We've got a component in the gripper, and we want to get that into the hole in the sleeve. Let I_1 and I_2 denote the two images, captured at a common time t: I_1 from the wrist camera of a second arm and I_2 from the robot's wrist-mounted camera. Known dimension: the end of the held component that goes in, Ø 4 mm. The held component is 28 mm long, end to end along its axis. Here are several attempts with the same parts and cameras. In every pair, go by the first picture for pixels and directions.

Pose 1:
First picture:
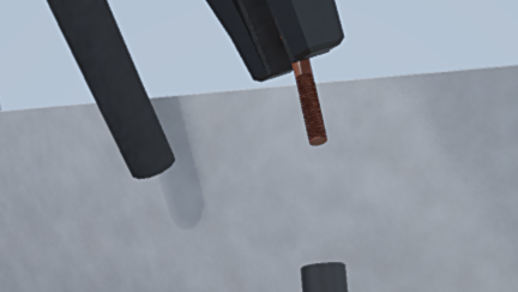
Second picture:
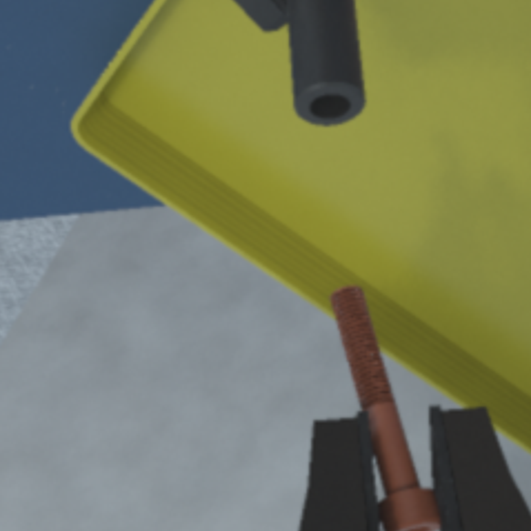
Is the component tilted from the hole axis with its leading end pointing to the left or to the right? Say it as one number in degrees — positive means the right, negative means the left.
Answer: 6.6

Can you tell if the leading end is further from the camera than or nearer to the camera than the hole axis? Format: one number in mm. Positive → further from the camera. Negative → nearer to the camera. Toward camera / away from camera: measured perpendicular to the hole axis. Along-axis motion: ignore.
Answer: 1

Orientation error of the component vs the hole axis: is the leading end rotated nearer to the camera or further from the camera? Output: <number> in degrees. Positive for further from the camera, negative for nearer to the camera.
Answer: -7.2

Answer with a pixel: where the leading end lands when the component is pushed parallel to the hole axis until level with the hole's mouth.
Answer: [329, 264]

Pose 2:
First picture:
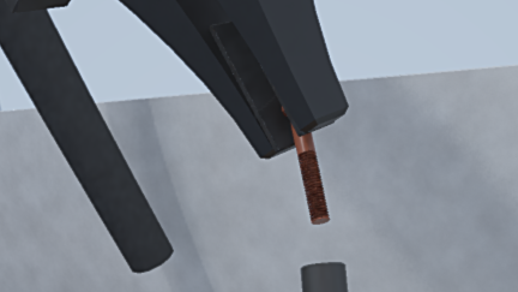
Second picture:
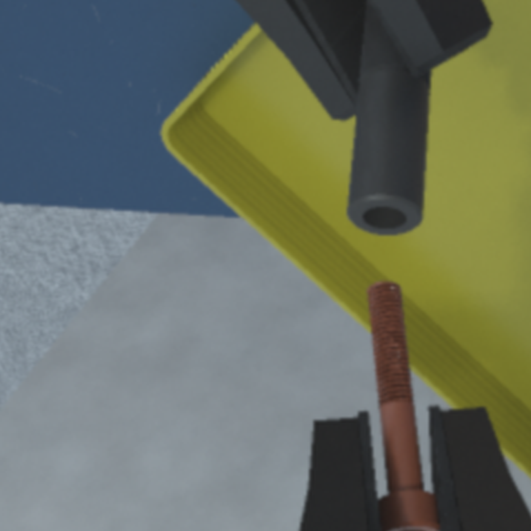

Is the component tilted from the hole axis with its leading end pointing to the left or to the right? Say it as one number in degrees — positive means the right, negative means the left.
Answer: 6.2

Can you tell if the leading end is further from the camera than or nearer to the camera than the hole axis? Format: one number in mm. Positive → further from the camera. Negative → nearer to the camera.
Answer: 1

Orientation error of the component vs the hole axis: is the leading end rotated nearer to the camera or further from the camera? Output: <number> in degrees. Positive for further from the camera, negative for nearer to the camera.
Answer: -6.9

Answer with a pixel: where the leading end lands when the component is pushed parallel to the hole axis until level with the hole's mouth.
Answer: [324, 265]

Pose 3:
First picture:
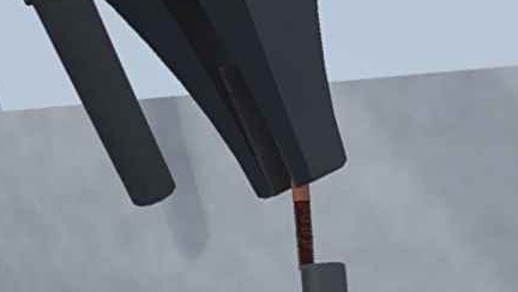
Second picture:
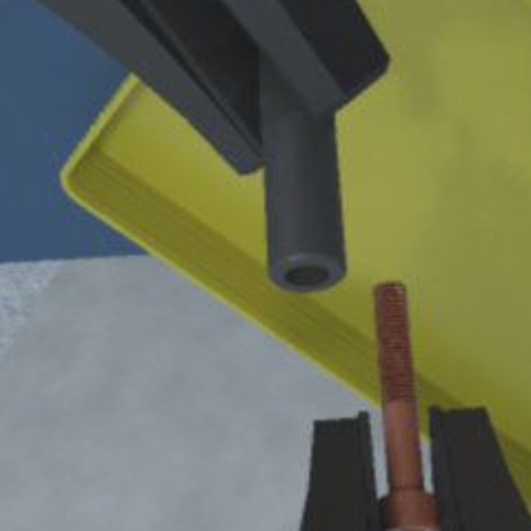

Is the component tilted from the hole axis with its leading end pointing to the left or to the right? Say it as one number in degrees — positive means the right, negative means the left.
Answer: -0.5

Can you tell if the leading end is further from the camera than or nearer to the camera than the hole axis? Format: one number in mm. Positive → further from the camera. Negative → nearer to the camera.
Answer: 9

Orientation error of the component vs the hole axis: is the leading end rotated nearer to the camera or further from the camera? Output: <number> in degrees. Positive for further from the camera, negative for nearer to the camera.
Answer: 0.5

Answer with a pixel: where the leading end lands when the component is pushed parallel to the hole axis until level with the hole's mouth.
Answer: [307, 270]

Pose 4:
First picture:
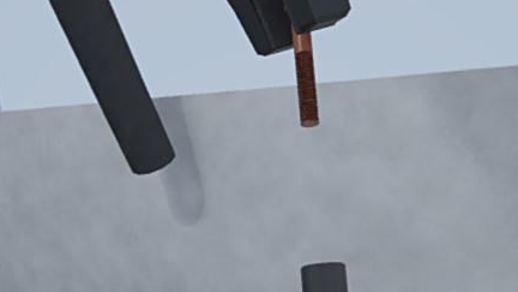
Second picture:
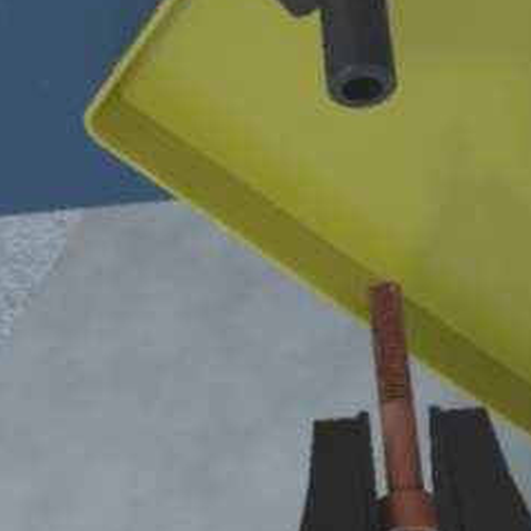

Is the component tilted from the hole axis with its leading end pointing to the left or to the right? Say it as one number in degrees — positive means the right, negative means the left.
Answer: 0.0

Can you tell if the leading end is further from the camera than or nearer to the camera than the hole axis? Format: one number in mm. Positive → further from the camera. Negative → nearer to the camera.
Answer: 0

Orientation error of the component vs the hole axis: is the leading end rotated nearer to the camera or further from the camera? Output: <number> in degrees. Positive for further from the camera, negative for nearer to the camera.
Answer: 0.0

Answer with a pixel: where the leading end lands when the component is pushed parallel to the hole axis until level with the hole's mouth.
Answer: [322, 264]

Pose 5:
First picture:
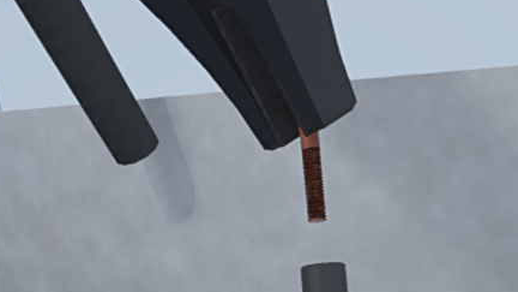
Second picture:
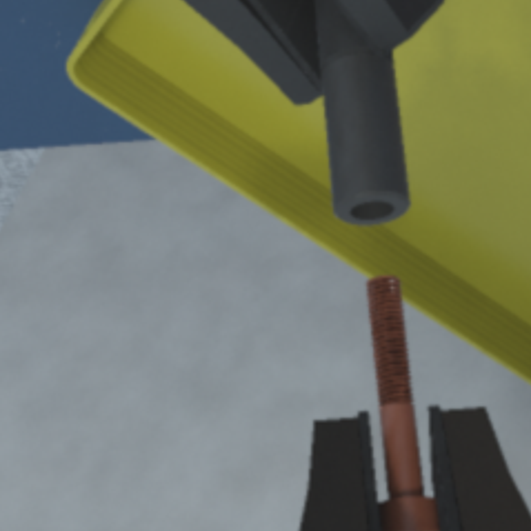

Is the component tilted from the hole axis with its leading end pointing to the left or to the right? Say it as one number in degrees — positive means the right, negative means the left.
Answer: 0.1

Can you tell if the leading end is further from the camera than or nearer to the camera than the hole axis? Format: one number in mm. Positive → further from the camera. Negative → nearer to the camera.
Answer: 0

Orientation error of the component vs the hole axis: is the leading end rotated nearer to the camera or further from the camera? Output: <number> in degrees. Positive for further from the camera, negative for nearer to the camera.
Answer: -0.1

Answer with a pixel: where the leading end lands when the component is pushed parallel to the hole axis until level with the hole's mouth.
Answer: [321, 265]

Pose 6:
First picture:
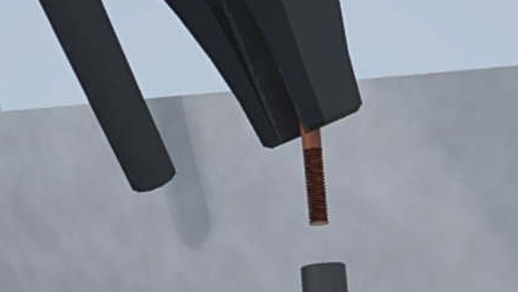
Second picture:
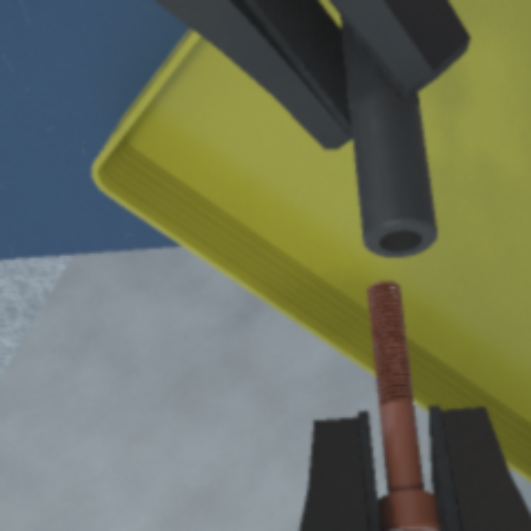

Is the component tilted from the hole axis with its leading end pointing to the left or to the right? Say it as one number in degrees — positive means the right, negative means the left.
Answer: 0.0

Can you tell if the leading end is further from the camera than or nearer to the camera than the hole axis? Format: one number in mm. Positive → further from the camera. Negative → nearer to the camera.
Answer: -4

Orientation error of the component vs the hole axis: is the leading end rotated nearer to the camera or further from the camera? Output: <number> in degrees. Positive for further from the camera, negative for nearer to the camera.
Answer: -0.1

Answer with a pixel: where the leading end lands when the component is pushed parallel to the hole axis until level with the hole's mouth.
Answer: [322, 262]
